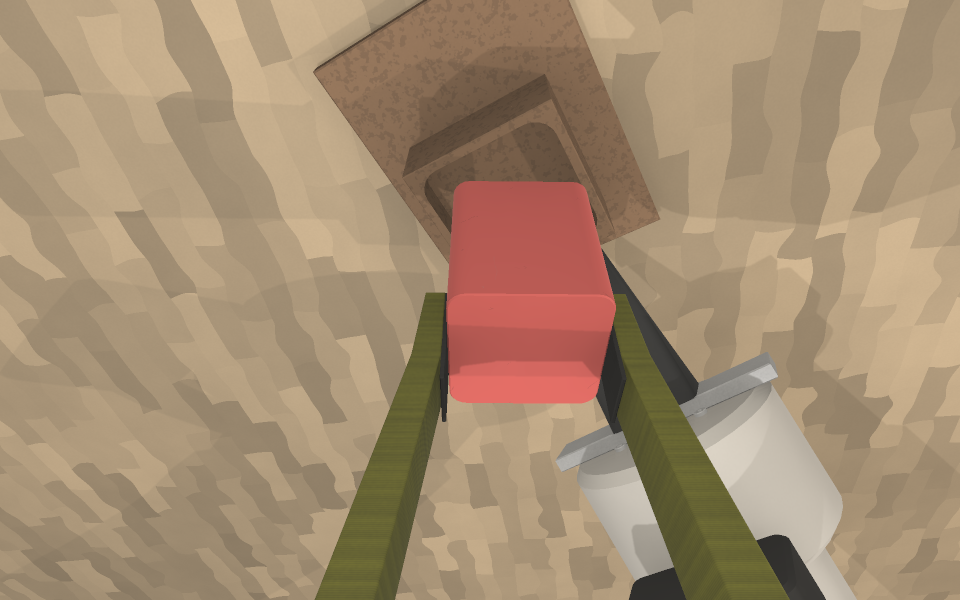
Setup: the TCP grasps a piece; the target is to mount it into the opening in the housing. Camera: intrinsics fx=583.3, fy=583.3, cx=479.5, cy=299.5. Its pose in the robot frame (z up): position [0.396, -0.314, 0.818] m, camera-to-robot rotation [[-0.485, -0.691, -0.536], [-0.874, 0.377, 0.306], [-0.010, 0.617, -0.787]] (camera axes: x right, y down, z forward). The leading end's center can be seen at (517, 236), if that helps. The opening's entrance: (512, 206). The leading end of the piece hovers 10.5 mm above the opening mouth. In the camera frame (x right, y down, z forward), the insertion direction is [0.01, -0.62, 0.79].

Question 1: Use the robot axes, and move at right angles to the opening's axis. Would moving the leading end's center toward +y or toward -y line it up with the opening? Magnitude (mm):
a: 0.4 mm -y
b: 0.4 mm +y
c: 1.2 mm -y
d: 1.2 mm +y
c
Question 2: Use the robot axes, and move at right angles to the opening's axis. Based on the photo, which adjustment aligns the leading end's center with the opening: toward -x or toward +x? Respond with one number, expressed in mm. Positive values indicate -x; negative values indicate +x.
-5.6
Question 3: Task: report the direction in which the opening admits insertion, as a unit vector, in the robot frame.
[0.00, 0.00, -1.00]
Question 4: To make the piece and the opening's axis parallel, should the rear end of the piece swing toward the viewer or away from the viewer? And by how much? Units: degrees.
Toward, 4°
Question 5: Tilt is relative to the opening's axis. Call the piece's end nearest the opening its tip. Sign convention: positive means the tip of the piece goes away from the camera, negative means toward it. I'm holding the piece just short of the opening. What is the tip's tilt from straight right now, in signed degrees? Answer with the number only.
-4
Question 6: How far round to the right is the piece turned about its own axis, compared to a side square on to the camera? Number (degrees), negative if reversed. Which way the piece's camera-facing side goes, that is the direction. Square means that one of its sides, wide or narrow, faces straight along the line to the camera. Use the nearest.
+7
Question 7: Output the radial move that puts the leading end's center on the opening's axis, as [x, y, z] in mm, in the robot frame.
[5.6, -1.2, 0.0]
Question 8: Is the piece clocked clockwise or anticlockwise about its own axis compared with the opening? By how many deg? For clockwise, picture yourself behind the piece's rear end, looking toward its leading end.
Clockwise, 30°
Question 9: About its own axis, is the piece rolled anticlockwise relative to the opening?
No
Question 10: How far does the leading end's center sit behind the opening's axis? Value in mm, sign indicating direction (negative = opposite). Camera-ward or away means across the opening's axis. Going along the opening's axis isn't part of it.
+5.6
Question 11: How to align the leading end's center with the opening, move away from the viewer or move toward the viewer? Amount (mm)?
Toward, 5.6 mm
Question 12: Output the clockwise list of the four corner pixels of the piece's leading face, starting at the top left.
(453, 180), (588, 181), (573, 284), (455, 283)
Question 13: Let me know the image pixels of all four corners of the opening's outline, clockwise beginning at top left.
(414, 181), (546, 113), (604, 230), (484, 283)
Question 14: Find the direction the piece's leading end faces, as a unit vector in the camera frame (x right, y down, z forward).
[0.00, -0.67, 0.75]
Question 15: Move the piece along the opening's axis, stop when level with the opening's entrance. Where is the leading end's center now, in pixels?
(516, 220)
